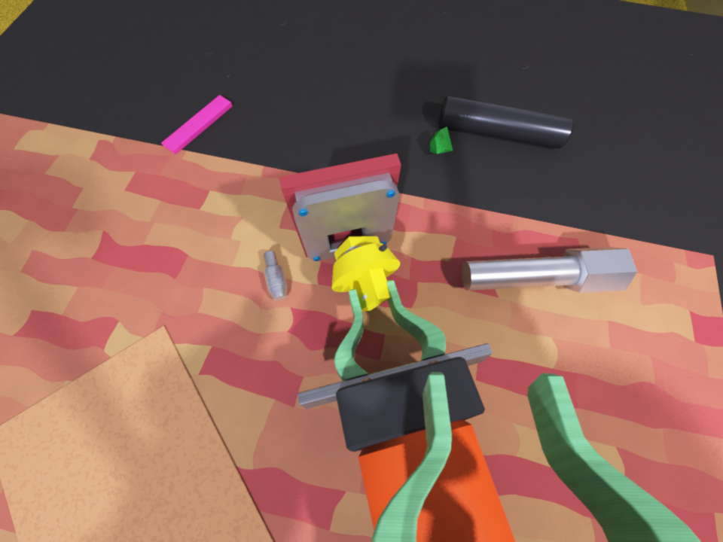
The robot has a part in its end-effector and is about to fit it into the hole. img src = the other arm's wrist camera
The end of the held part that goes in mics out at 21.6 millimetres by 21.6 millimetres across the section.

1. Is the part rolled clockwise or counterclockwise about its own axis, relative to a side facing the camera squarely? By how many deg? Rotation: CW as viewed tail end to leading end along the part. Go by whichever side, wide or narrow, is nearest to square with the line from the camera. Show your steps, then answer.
Across its leading end, its midline runs from (341, 244) to (368, 243)
Square to the camera, that would run from (340, 248) to (370, 239)
So it's rolled about 35° clockwise
=> Clockwise, 35°
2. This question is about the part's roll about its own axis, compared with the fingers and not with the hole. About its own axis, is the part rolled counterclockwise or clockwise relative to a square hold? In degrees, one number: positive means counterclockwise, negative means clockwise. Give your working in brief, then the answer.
Across its leading end, its midline runs from (341, 244) to (368, 243)
Square in the fingers, that would run from (340, 247) to (370, 240)
So it's rolled about 28° clockwise
=> -28
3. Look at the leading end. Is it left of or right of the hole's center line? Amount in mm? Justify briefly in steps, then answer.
Leading end at (355, 244), hole at (346, 240)
Gap along the axis ≈ 2.9 mm
Pushed straight in, it lands at (354, 240)
Its miss has a component of 7.4 px right
Scale that way ≈ 1.55 px/mm
Offset = 7.4 / 1.55 = 4.8 mm
=> Right, 4.8 mm
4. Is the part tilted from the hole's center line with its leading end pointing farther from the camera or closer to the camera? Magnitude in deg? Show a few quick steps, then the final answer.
Leading end at (355, 244)
30 mm back along its center line: (368, 287)
If it were straight, that would be at (366, 286)
The difference has a component of 0.9 px farther from the camera
At about 0.49 px/mm, that's 0.9 / 0.49 = 1.8 mm
Its tail end leans asin(1.8 / 30) = 3° that way, so its leading end points closer to the camera
=> Closer, 3°
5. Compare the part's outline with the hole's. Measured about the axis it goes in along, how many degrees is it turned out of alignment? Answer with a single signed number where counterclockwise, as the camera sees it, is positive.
-28 degrees
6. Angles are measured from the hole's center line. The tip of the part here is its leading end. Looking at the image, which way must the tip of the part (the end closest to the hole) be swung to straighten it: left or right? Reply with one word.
right
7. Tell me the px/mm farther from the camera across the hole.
0.7
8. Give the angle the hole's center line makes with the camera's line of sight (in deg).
64°
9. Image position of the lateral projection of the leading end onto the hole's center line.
(347, 244)
